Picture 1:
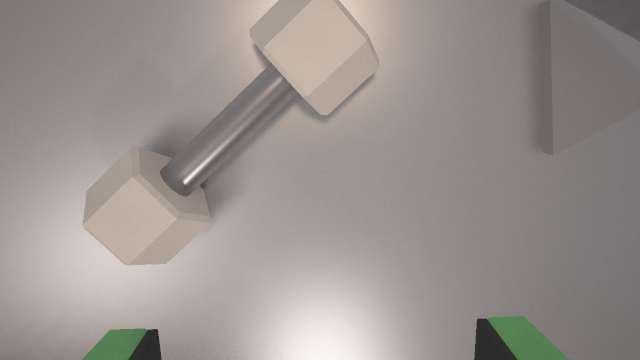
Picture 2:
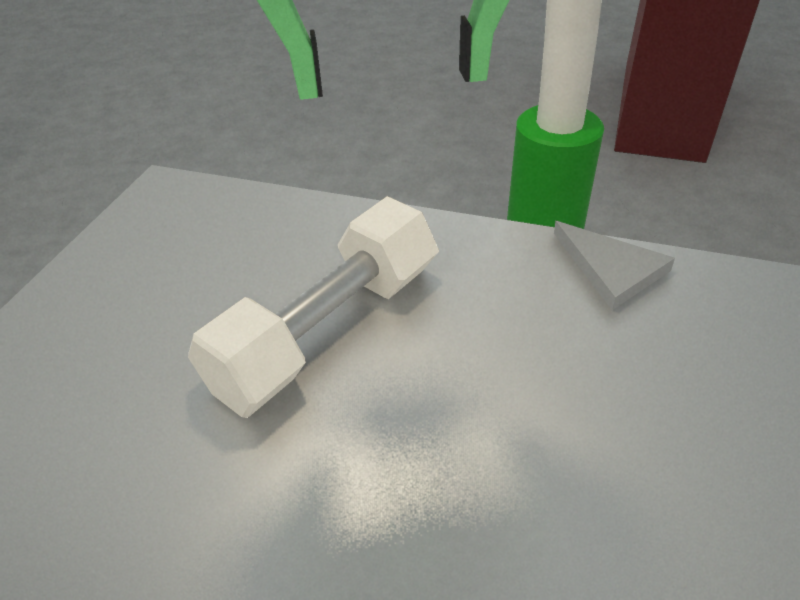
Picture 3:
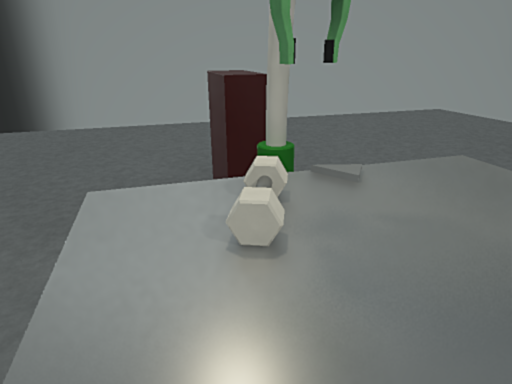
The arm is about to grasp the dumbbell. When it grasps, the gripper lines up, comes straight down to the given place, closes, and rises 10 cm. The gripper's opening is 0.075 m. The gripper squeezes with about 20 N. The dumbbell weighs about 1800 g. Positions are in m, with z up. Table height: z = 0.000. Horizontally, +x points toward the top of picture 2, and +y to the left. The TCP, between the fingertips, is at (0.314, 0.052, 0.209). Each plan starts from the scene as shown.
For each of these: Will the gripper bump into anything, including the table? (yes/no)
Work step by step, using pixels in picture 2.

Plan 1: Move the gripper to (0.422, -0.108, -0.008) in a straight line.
Path of the gripper's tip: (392, 83) to (587, 260)
Height above the table: 0.209 m to -0.008 m
After 0.262 m, a finger hits the triangular block at (624, 248).
Answer: yes

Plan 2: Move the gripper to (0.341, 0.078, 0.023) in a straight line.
Path of the gripper's tip: (392, 83) to (367, 303)
Height above the table: 0.209 m to 0.023 m
After 0.171 m, a finger hits the dumbbell at (314, 291).
Answer: yes
